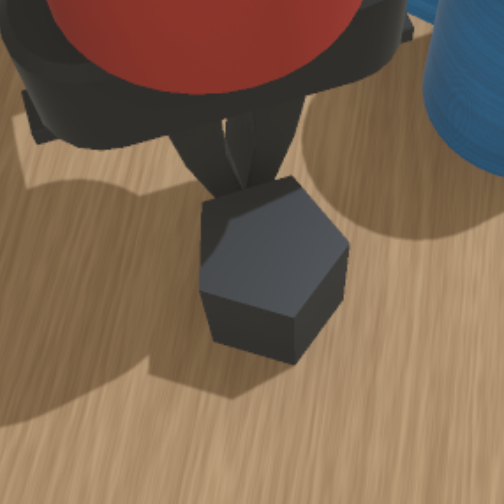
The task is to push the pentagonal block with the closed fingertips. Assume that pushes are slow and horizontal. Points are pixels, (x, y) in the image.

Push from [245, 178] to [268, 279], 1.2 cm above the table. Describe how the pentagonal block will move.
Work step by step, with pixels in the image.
In the image, it goes mostly down.
The center of mass is at [269, 274]. Projected to the push's height, it's at [270, 287].
The push's line passes through the center of mass.
Pushing down, through the center of mass, slides it with almost no turn.
Answer: It slides along with almost no turn.
